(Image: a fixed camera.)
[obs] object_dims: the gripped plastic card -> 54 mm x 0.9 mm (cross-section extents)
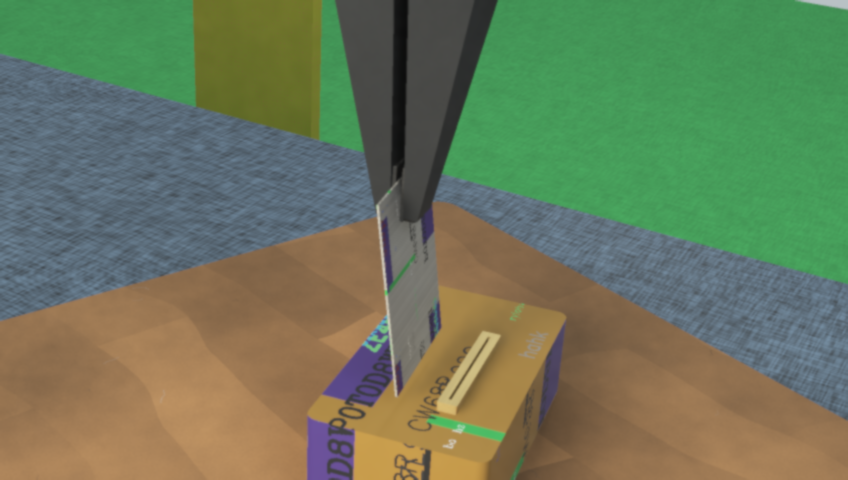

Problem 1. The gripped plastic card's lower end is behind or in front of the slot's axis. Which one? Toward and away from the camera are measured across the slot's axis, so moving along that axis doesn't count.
in front
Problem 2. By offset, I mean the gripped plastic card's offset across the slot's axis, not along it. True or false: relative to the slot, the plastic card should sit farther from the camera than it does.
True
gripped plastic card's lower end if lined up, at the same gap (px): [470, 362]
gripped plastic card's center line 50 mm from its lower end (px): [410, 256]
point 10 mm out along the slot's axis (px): [472, 346]
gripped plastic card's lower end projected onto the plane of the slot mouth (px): [419, 365]
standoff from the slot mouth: 2.1 mm
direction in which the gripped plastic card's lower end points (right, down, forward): [0.07, 0.88, 0.46]
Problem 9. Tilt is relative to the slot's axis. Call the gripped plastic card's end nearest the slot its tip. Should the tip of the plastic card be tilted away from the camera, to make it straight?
No
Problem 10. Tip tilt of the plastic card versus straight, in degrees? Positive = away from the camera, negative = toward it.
+2°
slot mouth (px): [470, 366]
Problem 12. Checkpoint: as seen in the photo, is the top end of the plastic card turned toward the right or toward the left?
left
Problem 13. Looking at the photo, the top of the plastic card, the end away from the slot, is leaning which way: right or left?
left
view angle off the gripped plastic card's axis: 57 deg
